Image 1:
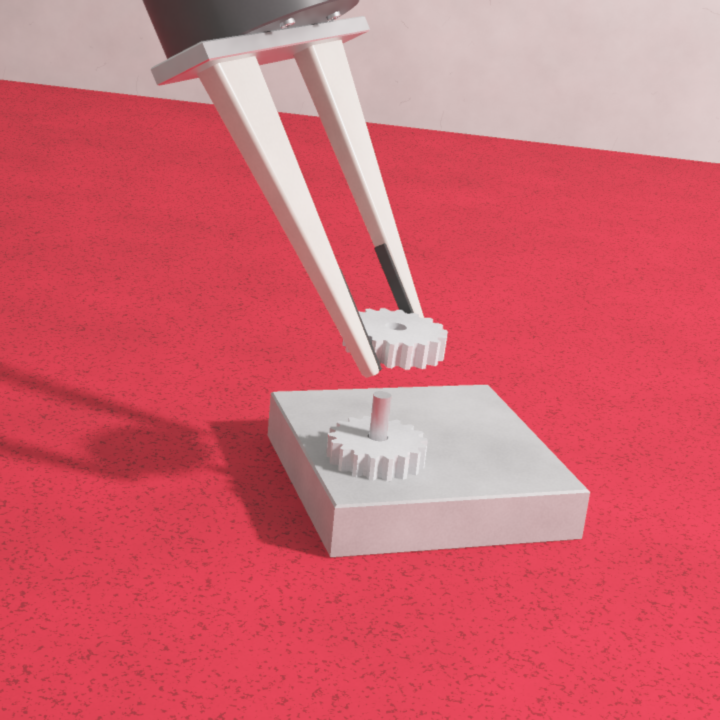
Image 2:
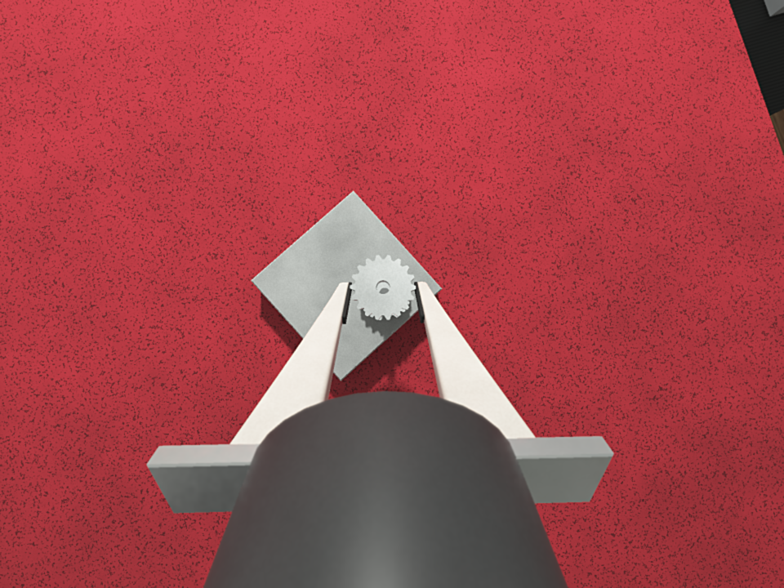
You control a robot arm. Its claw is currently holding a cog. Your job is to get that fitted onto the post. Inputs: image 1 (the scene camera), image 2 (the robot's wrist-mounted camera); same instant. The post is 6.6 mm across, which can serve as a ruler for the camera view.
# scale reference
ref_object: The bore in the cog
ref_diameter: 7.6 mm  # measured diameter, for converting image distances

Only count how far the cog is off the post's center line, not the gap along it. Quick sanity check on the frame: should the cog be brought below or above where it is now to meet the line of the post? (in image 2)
Below
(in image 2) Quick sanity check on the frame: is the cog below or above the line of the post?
Above
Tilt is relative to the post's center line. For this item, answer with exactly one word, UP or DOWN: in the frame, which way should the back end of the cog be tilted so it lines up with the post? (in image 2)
DOWN
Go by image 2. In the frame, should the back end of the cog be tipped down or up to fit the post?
down
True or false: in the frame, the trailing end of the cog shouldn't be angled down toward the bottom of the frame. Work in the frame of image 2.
False
